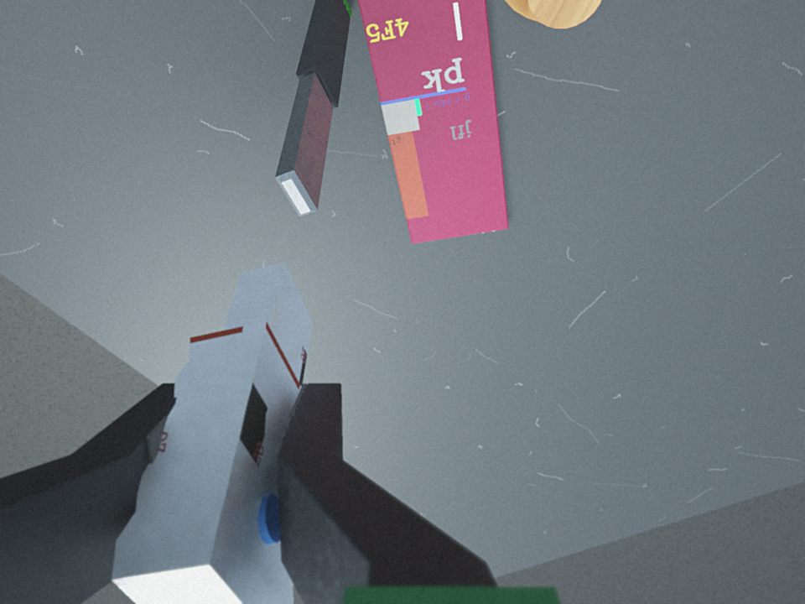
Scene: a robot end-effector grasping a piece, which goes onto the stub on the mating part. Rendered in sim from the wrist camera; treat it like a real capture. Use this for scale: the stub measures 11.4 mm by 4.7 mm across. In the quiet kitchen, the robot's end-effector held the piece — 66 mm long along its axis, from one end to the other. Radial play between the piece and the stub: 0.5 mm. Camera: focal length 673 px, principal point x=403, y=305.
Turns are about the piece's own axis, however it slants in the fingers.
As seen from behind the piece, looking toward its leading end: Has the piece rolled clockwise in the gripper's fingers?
No
